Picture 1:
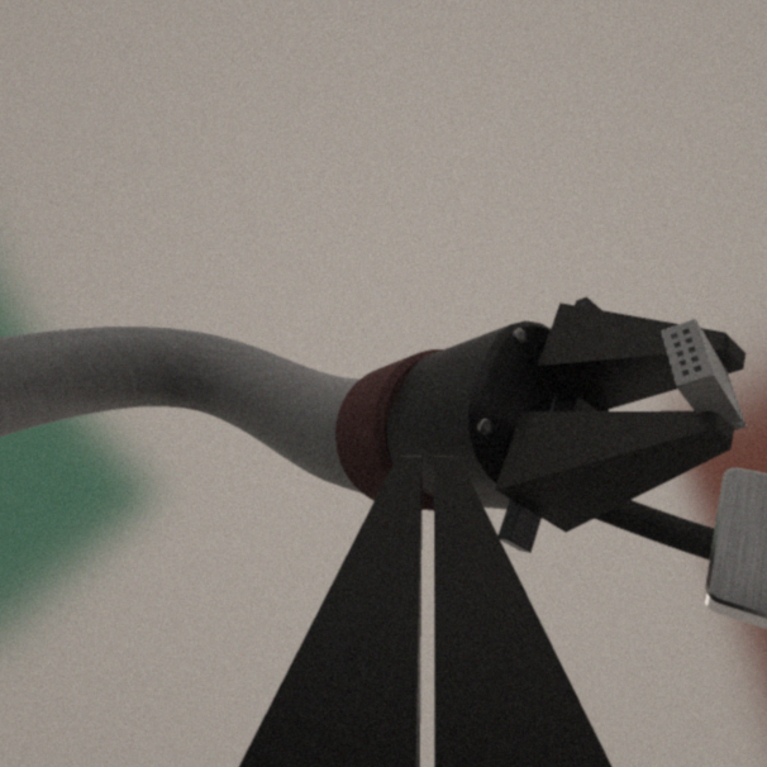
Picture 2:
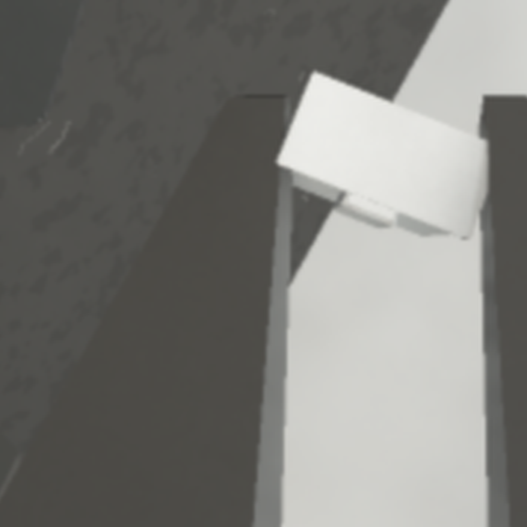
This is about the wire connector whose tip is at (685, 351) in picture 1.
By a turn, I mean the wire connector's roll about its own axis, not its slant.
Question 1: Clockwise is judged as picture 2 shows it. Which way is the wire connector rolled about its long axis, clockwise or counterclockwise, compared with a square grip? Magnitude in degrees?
21° clockwise

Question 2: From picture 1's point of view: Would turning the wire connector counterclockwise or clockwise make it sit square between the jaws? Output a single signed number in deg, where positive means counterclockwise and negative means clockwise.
-21

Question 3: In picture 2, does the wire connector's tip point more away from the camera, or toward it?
Away

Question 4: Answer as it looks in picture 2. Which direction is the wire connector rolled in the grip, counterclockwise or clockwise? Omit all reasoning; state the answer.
Clockwise

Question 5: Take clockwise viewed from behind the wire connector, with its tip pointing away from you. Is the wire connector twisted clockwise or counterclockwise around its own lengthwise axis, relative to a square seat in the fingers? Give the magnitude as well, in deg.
21° clockwise
